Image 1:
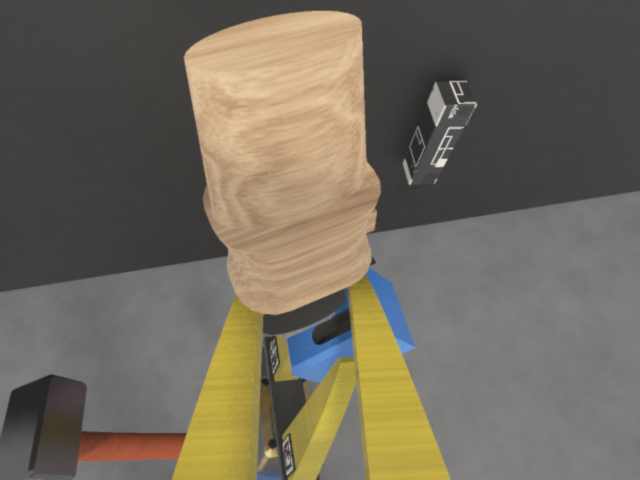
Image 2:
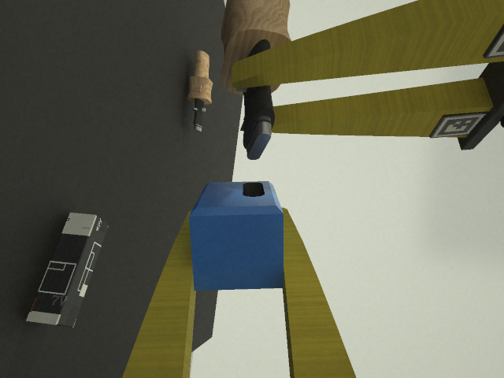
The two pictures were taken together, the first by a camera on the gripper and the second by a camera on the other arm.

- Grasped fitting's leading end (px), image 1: [306, 322]
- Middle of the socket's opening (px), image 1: [337, 325]
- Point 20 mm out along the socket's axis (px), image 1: [303, 310]
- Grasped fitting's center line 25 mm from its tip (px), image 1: [302, 283]
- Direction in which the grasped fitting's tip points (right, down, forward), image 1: [0.02, 0.61, 0.79]
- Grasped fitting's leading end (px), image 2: [258, 147]
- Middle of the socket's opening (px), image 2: [253, 188]
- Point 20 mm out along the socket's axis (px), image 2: [252, 136]
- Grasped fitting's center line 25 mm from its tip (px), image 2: [256, 92]
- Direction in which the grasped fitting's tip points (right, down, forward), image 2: [0.03, 0.93, -0.38]
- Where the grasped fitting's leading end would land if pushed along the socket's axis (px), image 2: [259, 190]
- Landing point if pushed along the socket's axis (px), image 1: [333, 333]
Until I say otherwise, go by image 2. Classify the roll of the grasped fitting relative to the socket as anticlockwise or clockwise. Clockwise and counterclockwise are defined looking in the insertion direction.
Anticlockwise
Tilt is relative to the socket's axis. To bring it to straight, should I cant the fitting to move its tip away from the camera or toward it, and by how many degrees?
Tip away from the camera, 36°
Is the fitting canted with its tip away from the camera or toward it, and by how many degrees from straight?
Tip toward the camera, 36°
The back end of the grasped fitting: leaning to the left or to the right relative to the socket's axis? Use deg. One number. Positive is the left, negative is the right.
1
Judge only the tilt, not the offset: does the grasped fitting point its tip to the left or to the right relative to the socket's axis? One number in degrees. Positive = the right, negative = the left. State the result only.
1
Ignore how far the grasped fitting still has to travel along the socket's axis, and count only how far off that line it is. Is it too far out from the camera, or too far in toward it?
Too far in toward the camera, 2.4 mm.
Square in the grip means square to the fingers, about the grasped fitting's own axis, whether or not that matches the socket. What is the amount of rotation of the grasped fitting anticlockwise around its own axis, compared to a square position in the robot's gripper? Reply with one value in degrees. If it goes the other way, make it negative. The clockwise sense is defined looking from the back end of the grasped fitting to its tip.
23
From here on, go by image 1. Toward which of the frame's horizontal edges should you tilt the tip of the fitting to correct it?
Toward the top edge
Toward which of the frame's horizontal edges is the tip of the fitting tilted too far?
Toward the bottom edge
